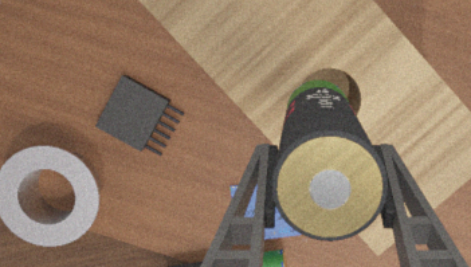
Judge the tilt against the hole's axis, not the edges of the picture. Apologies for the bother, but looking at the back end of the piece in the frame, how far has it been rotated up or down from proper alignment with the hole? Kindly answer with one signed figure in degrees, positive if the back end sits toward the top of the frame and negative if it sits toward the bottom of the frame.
-2°
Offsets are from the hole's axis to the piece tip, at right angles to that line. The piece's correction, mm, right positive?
4 mm
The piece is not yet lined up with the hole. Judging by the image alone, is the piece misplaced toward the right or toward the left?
Toward the left
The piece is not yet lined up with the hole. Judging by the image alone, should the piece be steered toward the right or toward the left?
Toward the right
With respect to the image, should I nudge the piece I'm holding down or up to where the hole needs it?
up
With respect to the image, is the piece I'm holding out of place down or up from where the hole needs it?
down
